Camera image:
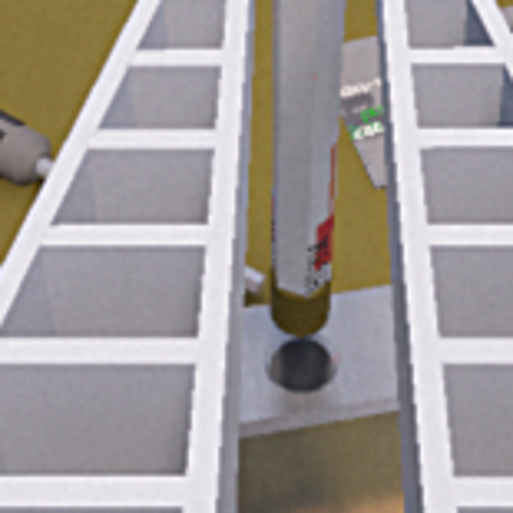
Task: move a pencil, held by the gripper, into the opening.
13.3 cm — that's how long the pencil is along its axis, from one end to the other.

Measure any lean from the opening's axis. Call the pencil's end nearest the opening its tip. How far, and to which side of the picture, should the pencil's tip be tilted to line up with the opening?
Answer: 1.6° to the right

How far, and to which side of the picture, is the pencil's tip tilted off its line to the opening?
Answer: 1.6° to the left

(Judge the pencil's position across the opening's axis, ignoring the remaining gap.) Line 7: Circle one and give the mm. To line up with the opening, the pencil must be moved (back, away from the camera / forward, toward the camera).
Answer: Forward, toward the camera, 2.3 mm

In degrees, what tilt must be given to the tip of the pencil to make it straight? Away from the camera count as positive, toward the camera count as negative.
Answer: -5.3°

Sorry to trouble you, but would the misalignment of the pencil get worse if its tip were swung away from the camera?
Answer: Yes

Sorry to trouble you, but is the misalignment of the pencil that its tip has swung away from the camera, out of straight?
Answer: Yes
